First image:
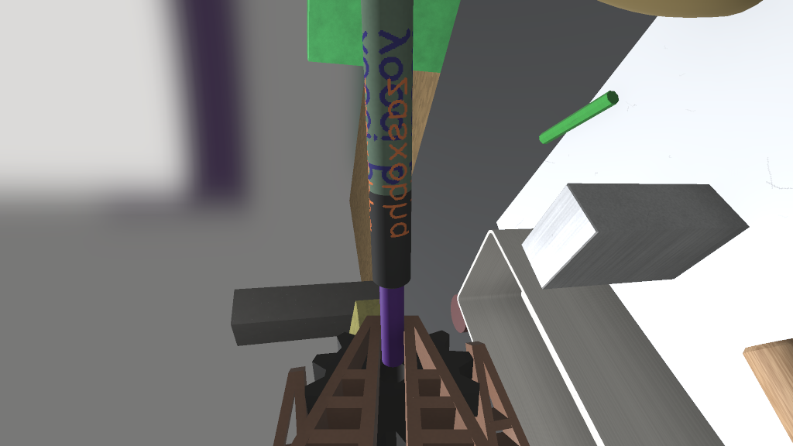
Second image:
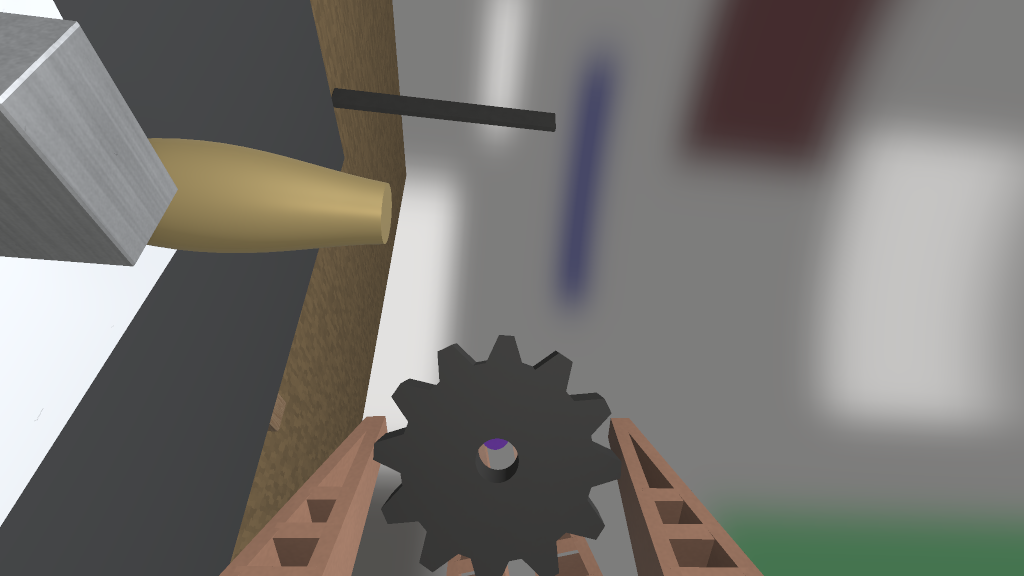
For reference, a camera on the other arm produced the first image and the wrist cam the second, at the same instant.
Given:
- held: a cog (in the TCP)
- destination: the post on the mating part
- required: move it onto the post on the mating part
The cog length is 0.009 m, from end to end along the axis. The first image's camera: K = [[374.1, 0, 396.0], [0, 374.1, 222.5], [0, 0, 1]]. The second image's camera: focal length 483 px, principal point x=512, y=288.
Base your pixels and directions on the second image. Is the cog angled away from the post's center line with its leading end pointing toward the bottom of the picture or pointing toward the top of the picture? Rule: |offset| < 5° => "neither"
neither
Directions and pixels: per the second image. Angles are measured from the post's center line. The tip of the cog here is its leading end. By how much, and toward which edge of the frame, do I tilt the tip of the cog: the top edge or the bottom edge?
4° toward the bottom edge
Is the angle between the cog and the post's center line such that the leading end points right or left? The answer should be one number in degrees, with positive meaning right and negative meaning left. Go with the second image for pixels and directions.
0
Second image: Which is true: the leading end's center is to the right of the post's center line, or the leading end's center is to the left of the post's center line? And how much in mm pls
0.8 mm right
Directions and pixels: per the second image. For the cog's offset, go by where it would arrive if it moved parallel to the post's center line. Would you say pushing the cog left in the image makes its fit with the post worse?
No
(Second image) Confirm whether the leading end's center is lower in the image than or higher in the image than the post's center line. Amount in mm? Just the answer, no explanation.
2.8 mm lower
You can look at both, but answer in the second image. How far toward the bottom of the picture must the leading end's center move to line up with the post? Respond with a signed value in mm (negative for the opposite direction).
-2.8
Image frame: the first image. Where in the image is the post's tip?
x=392, y=358
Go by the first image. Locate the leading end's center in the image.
x=392, y=372
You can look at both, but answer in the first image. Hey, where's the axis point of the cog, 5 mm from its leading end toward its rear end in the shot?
x=392, y=384
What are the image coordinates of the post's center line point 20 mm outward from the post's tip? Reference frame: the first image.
x=393, y=404
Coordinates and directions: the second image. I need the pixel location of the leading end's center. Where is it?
x=498, y=449
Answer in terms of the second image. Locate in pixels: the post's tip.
x=495, y=434
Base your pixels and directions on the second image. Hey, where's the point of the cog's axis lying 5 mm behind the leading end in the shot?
x=497, y=455
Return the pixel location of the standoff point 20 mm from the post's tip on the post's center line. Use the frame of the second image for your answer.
x=492, y=451
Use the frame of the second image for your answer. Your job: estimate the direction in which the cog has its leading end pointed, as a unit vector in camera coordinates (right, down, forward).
[0.00, 0.08, 1.00]
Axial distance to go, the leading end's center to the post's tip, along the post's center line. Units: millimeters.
2.4 mm
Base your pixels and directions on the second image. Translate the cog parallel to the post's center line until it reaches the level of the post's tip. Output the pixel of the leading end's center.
x=498, y=447
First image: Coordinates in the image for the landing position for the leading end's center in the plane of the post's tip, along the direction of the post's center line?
x=392, y=366
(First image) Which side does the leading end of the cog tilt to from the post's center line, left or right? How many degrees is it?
1° left
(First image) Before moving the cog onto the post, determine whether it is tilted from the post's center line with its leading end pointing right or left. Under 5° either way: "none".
none
